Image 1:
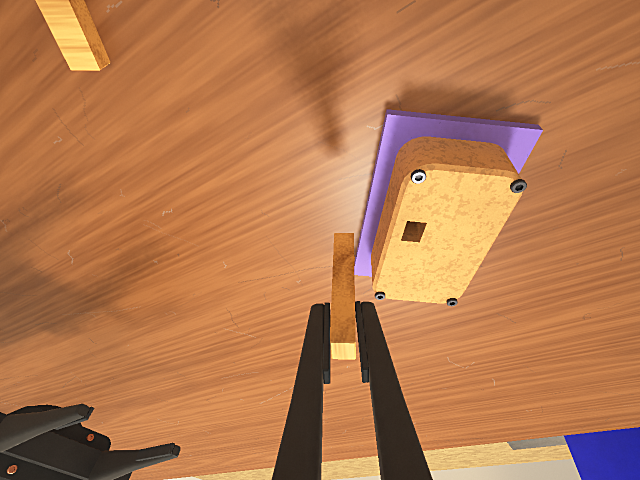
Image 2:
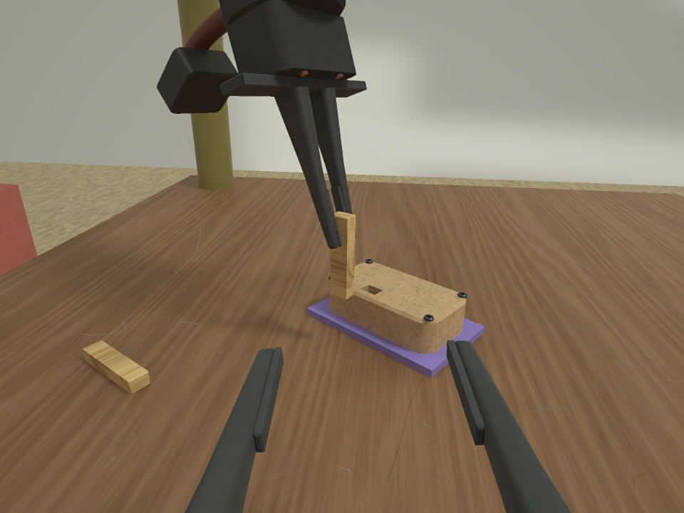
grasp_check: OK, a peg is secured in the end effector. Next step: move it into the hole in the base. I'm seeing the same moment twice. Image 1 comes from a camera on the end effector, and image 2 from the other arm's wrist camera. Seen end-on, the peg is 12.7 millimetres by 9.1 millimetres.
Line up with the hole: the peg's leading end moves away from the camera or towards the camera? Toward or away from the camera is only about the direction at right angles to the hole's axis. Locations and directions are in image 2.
away
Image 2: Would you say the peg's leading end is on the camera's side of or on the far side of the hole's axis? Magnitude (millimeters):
camera's side, 27 mm
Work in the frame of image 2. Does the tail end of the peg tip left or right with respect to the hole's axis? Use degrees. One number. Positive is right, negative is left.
0
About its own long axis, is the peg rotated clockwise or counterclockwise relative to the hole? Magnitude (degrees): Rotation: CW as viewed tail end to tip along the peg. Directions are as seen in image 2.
counterclockwise, 9°
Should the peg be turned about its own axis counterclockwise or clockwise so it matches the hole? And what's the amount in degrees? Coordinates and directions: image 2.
clockwise, 9°
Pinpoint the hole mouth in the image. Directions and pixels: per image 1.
(413, 232)
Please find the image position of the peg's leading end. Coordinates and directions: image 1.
(344, 242)
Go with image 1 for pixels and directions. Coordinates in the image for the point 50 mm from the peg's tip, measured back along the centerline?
(343, 337)
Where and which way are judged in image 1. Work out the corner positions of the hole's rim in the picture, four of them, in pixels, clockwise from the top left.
(407, 220), (427, 222), (419, 242), (400, 240)
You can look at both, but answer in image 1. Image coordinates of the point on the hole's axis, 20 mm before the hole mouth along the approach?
(419, 262)
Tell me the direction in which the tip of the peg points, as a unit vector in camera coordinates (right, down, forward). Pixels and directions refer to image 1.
[0.05, -0.69, 0.72]
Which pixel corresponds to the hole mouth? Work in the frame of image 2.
(371, 289)
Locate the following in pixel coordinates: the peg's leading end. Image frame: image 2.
(341, 294)
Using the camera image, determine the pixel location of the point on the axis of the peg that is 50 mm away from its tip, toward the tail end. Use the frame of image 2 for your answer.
(342, 223)
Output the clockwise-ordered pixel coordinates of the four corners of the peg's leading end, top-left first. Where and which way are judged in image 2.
(331, 294), (338, 290), (352, 294), (346, 299)
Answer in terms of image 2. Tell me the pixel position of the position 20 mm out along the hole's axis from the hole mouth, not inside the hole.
(372, 264)
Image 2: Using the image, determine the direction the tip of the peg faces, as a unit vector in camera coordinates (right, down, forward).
[-0.01, 0.92, 0.39]
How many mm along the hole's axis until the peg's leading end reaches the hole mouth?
9 mm
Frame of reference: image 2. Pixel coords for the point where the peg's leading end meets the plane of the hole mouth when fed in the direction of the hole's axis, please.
(341, 307)
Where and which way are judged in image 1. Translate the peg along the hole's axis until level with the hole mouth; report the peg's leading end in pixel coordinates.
(344, 228)
